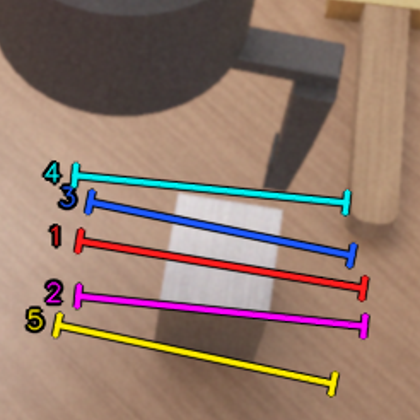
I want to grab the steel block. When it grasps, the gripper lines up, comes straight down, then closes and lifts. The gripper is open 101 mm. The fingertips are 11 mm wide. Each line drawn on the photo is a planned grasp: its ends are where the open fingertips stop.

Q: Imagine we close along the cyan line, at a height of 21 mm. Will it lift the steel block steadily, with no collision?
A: No.
